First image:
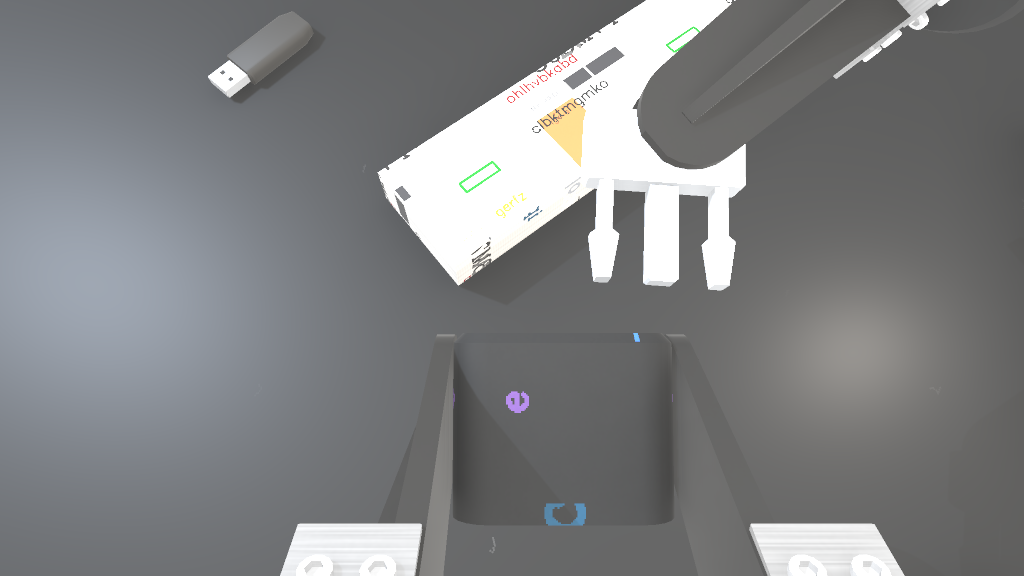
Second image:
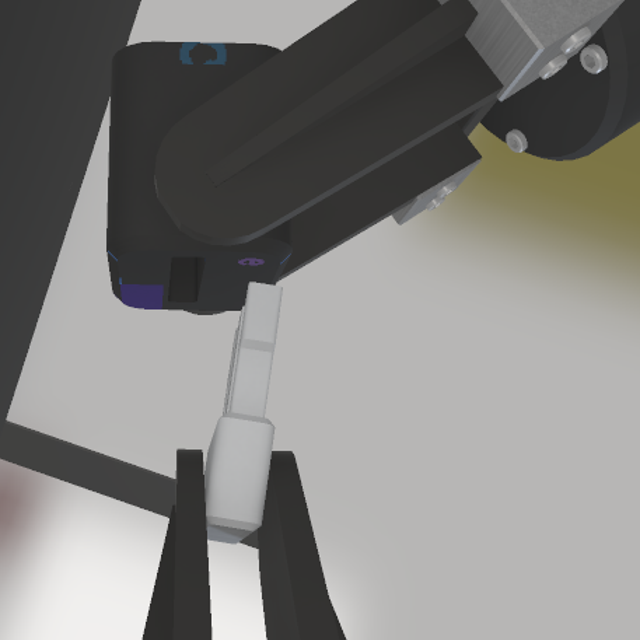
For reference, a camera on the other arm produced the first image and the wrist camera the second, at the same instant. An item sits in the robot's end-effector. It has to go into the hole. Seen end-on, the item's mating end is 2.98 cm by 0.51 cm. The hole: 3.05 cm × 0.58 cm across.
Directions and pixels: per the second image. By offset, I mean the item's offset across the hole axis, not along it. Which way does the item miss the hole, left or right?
right
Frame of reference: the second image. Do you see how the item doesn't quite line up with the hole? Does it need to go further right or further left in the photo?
It needs to go further left.
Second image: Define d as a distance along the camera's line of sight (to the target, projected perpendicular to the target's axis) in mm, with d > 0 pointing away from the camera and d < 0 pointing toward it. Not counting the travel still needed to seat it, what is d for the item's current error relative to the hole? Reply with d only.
-17
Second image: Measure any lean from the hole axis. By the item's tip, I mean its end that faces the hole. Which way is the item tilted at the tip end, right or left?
Right
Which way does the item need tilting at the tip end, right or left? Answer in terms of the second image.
Left
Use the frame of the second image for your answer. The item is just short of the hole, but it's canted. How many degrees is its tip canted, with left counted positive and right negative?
-8°
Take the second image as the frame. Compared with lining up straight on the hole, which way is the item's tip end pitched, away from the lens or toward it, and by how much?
Away from the lens, 4°
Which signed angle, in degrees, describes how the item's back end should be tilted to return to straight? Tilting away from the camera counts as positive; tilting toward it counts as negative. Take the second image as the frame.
+4°
